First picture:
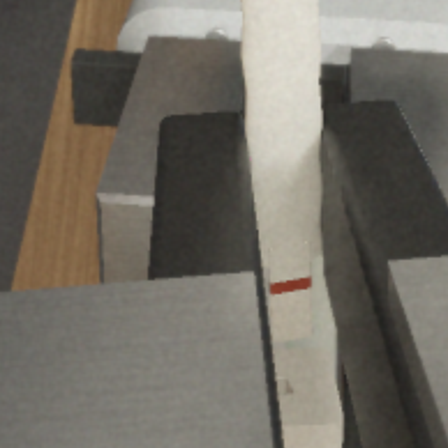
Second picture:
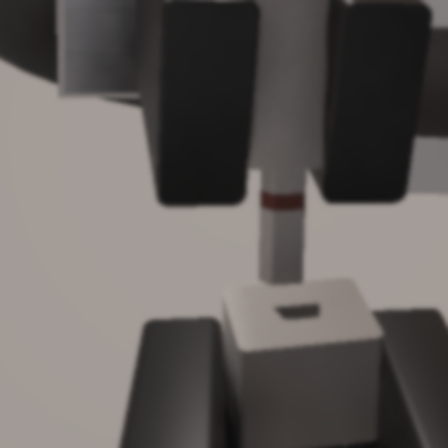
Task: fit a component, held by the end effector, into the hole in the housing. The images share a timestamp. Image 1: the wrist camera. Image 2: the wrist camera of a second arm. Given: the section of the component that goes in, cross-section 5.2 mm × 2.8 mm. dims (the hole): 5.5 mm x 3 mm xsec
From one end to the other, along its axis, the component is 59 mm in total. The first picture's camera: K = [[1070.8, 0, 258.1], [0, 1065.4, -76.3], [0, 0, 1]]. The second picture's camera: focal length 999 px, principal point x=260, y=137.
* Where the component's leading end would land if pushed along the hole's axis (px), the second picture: x=282, y=326
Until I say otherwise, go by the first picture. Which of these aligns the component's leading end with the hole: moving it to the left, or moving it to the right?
Left
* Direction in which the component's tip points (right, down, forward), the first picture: [0.04, 0.89, 0.46]
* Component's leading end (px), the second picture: x=283, y=281
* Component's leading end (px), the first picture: x=290, y=331
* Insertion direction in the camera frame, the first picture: [-0.01, 0.96, 0.27]
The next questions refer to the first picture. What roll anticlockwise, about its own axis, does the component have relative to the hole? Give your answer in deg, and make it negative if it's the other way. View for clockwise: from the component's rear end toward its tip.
7
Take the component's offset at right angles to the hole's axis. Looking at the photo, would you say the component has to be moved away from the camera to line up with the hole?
No
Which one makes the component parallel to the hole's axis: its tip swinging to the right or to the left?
Left
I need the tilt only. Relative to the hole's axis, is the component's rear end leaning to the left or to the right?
Left
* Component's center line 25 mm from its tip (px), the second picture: x=289, y=59
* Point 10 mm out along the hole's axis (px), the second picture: x=300, y=235
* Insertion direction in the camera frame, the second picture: [0.00, 0.93, 0.35]
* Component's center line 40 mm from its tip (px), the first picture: x=282, y=74
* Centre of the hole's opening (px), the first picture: x=270, y=386
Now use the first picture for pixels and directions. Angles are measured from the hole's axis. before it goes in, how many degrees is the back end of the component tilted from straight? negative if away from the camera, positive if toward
+12°
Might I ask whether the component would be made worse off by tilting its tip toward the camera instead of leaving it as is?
No
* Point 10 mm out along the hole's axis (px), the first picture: x=272, y=317
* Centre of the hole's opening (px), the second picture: x=299, y=311
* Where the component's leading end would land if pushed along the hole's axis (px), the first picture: x=289, y=370
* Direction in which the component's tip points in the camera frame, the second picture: [-0.03, 0.99, 0.15]
